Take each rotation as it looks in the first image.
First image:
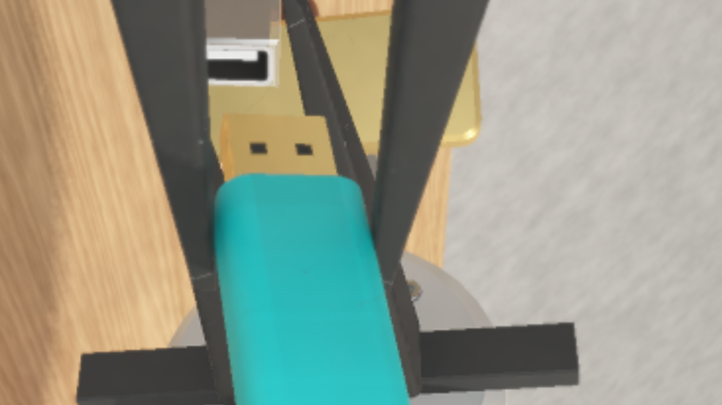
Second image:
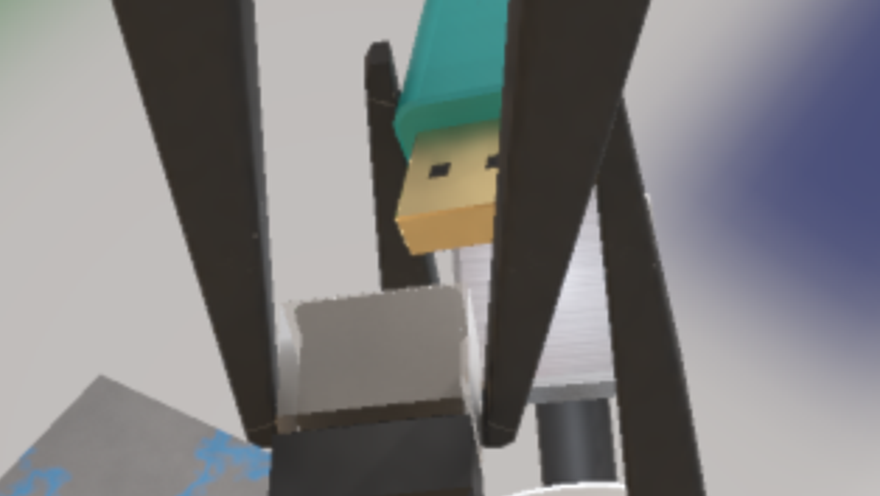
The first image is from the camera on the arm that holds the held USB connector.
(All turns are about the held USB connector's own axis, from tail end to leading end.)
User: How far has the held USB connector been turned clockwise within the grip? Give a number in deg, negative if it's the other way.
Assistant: 10
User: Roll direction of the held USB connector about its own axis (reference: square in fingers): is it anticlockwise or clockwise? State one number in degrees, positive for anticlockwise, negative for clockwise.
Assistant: -10
